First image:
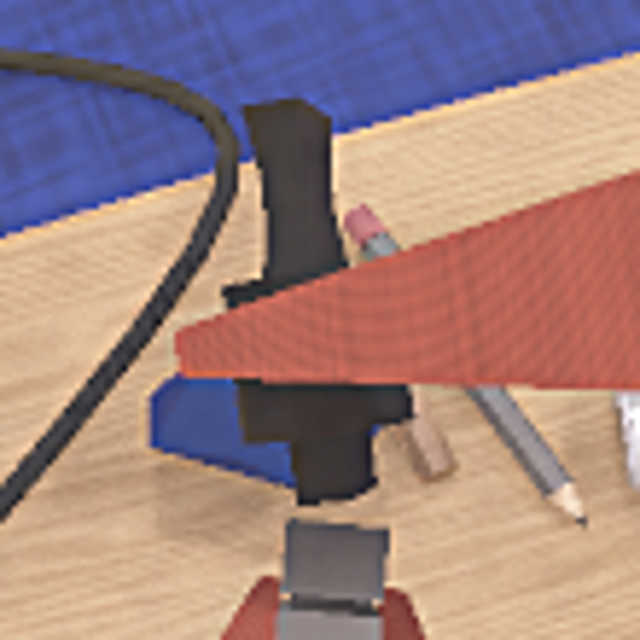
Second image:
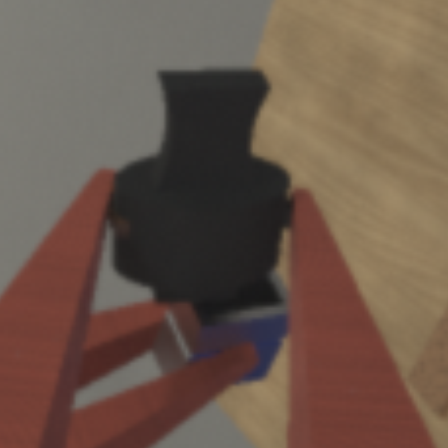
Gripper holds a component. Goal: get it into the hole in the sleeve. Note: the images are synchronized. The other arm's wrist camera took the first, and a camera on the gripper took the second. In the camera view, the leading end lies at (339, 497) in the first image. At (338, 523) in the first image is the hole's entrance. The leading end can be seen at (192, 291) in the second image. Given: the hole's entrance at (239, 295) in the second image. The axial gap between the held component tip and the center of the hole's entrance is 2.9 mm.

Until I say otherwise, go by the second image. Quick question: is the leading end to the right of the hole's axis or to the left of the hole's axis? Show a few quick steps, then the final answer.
Leading end at (192, 291), hole at (239, 295)
Gap along the axis ≈ 2.9 mm
Pushed straight in, it lands at (188, 301)
Its miss has a component of 44.2 px to the left
Scale that way ≈ 5.37 px/mm
Offset = 44.2 / 5.37 = 8.2 mm
So: Left

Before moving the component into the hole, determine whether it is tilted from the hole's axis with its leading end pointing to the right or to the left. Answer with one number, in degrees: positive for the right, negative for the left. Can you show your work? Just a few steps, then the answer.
Leading end at (192, 291)
30 mm back along its center line: (206, 151)
If it were straight, that would be at (238, 174)
The difference has a component of 39.2 px to the left
At about 6.03 px/mm, that's 39.2 / 6.03 = 6.5 mm
Its rear end leans asin(6.5 / 30) = 13° that way, so its leading end points to the right
So: 13

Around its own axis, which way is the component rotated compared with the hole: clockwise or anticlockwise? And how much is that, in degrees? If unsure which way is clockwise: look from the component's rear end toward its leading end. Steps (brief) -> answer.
Across its leading end, its midline runs from (153, 294) to (231, 289)
Matched to the hole, that would run from (155, 299) to (228, 284)
So it's rolled about 12° clockwise
So: Clockwise, 12°

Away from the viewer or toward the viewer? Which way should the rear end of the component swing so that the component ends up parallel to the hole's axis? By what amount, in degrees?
Toward, 7°

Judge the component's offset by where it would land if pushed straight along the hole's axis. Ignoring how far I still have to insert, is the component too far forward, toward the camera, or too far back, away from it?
It's too far forward.

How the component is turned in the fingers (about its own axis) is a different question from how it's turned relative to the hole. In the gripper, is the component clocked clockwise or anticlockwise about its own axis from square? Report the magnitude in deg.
Anticlockwise, 16°
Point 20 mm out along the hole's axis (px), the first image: (355, 356)
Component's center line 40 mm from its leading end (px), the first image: (292, 144)
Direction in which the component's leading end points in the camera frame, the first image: [0.13, 0.99, 0.02]
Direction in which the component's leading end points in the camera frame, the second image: [-0.09, 0.88, 0.47]
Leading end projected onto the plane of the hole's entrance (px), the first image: (336, 522)

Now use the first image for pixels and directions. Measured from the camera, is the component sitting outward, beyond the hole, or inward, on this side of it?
Inward
